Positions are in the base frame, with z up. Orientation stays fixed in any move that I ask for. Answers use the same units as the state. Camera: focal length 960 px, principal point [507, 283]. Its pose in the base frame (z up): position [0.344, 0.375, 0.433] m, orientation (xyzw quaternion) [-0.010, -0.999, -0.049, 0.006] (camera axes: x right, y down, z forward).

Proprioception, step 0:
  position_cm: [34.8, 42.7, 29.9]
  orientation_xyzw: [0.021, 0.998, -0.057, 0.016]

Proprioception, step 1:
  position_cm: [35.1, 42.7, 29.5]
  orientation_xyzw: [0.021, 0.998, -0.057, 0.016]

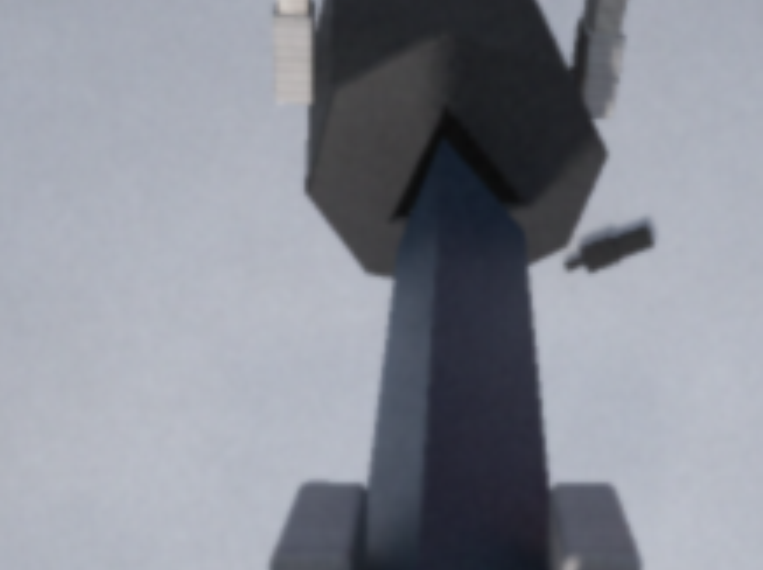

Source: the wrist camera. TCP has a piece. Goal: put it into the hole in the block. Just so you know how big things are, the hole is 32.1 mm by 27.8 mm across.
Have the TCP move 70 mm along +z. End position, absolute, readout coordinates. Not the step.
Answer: [35.1, 42.7, 36.5]

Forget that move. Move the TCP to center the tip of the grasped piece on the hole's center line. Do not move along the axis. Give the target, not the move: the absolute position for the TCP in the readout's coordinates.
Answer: [35.0, 42.4, 29.7]
